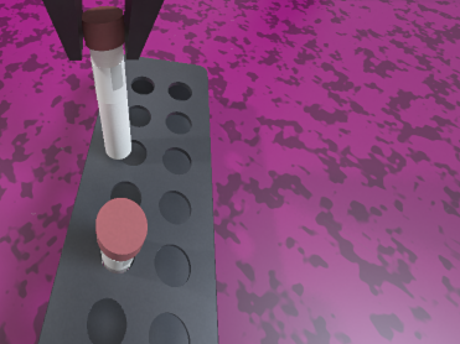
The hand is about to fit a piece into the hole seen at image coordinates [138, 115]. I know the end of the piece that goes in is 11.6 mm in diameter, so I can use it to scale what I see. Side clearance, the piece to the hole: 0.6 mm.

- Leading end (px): [118, 149]
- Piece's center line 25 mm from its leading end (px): [113, 108]
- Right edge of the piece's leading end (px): [130, 150]
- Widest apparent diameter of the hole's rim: 26 px
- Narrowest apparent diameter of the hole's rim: 22 px
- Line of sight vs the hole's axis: 33°
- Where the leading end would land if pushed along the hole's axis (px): [118, 151]
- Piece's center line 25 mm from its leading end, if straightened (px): [120, 119]
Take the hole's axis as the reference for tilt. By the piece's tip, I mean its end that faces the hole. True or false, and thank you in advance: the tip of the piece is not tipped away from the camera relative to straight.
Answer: True
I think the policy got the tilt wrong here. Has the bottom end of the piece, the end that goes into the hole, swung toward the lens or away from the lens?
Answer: toward
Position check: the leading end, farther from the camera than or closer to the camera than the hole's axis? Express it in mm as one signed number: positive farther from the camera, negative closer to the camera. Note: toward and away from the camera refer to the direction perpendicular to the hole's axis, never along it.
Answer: -20.3
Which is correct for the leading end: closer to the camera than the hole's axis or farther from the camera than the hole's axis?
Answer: Closer
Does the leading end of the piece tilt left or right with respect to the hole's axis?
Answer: Right
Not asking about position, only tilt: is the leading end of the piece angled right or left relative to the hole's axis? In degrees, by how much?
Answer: 8° right
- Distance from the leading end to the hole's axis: 21.5 mm
